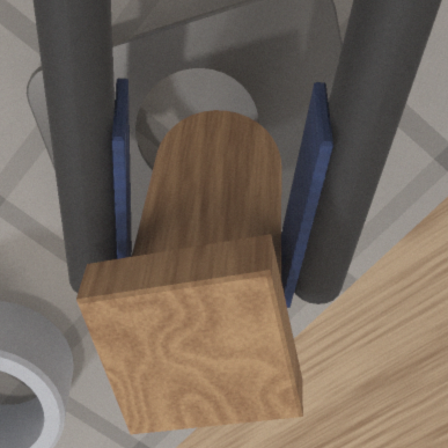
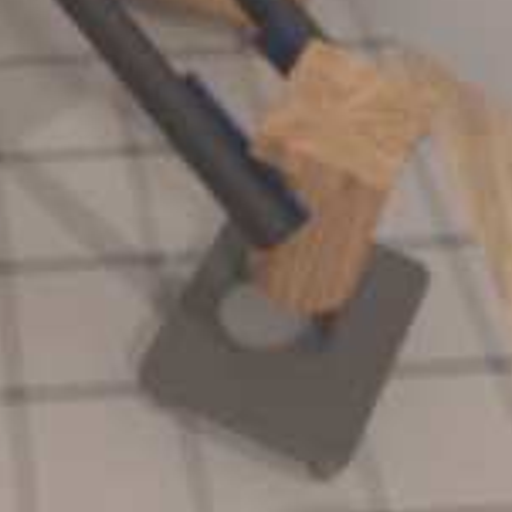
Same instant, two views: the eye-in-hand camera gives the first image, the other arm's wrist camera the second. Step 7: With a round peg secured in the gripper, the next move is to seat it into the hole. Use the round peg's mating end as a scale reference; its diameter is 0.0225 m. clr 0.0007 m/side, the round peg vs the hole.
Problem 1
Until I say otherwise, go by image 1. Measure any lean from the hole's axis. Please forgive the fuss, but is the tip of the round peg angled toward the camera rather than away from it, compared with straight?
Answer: Yes
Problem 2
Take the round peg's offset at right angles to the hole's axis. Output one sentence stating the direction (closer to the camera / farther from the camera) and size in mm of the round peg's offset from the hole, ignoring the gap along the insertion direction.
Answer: The round peg is 2.2 mm farther from the camera.
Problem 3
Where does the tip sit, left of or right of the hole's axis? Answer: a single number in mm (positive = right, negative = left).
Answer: 3.1
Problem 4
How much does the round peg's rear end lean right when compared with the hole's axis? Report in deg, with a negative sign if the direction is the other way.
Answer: -7
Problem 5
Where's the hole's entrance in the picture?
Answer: (197, 130)
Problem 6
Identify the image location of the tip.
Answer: (217, 169)
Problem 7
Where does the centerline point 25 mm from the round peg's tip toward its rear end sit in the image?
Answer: (208, 246)
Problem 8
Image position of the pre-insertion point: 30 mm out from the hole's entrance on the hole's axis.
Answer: (201, 192)
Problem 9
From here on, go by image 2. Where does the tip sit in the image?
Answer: (303, 263)
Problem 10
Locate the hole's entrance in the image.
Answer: (277, 314)
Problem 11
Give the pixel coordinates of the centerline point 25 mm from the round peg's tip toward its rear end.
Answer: (323, 195)
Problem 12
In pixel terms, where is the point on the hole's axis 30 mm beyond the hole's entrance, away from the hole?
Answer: (294, 218)
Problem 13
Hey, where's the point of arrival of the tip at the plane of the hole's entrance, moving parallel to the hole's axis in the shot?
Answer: (294, 310)
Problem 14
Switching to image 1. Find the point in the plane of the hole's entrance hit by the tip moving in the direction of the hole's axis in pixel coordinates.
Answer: (214, 139)
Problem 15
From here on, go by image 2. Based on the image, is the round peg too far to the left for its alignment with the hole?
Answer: No
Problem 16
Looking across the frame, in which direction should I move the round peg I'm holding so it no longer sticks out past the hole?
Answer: To the left.
